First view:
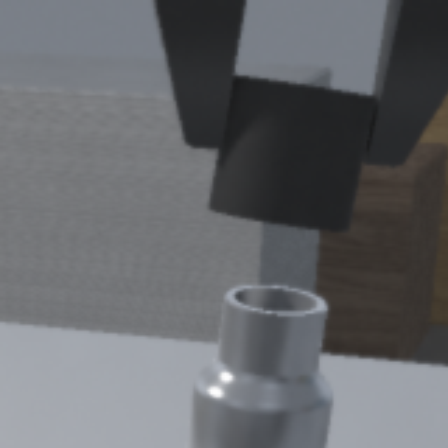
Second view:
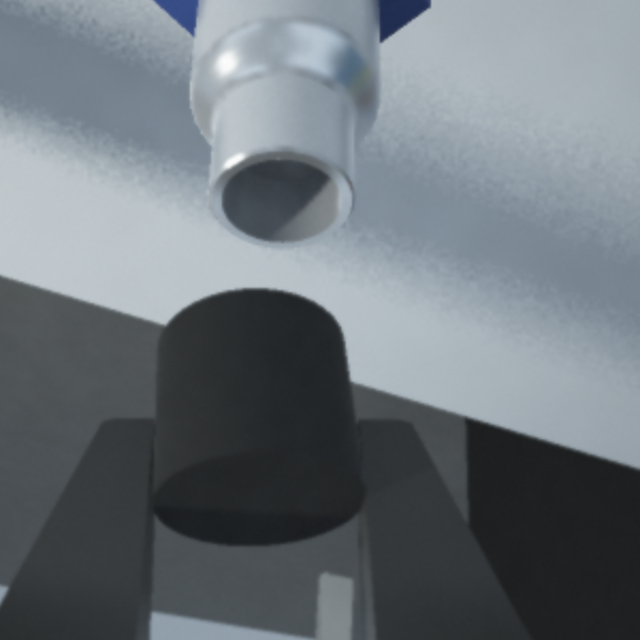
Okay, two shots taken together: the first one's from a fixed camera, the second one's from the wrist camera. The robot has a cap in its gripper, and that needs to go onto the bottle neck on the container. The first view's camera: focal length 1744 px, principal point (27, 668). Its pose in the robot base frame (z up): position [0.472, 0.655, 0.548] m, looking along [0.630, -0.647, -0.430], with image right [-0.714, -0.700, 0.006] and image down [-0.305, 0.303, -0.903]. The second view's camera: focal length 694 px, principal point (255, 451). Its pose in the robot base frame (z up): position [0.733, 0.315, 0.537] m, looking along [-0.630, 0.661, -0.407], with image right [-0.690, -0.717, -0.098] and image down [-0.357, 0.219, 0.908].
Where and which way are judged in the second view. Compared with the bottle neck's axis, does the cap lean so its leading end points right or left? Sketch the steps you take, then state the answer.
Leading end at (251, 352)
20 mm back along its center line: (257, 472)
If it were straight, that would be at (244, 482)
The difference has a component of 12.8 px right
At about 7.48 px/mm, that's 12.8 / 7.48 = 1.7 mm
Its tail end leans asin(1.7 / 20) = 5° that way, so its leading end points left
So: left
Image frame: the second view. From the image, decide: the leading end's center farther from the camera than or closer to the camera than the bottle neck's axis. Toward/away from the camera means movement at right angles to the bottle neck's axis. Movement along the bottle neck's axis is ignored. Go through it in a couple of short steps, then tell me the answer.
The second view: leading end at (251, 352), bottle neck at (281, 204)
The first view: leading end at (278, 220), bottle neck at (275, 299)
Let g be the gap along the axis, d the offset away from the second view's camera, and s the offset to the right in the second view
s ≈ -3.4 mm
In the second view it looks 20.5 mm out along the axis: 0.76 g + 0.65 d + 0.01 s = 20.5
In the first view it looks 14.8 mm out along the axis: 0.96 g - 0.27 d + 0.05 s = 14.8
Solving: g = 18.4 mm, d = 10.1 mm
So: farther
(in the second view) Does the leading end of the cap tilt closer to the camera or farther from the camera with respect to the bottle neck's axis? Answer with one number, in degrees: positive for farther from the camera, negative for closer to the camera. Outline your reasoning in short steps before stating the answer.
If it were straight, the cap would be seen about 61° from end-on
It's seen about 52° from end-on
Its tail end leans 61 - 52 = 9° closer to the camera, so its leading end points farther from the camera
So: 9
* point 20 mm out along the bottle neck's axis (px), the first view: (289, 200)
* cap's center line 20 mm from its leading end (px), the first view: (298, 111)
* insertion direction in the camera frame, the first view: [-0.06, 0.88, 0.48]
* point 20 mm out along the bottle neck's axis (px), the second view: (276, 327)
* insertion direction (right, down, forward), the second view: [0.04, -0.93, 0.35]
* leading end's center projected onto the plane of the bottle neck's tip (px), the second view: (256, 248)
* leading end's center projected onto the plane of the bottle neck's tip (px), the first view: (265, 313)
